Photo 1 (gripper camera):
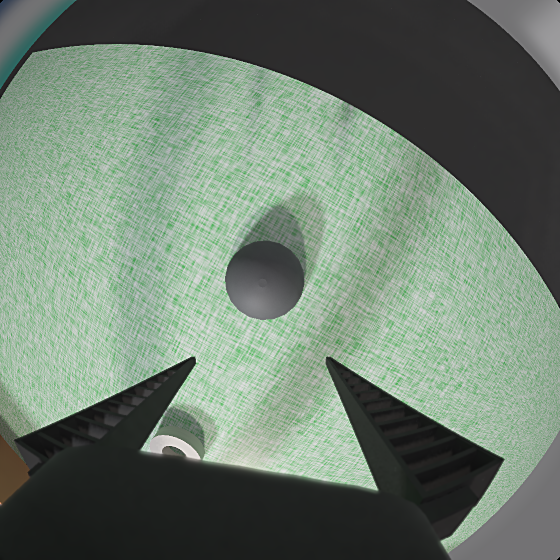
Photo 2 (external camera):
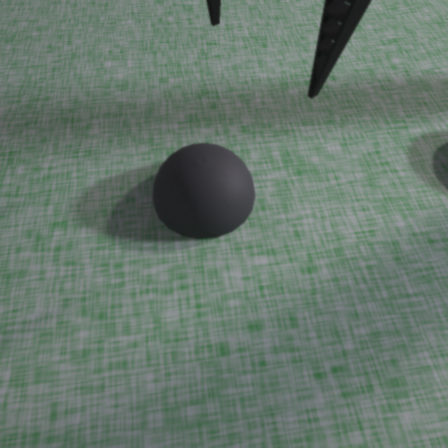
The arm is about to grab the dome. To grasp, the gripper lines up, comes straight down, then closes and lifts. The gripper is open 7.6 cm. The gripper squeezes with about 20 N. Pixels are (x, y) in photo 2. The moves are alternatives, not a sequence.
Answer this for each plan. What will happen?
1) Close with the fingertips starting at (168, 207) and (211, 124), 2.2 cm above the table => It slips out of the fingers as they lift.
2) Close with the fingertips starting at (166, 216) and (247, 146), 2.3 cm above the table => It slips out of the fingers as they lift.
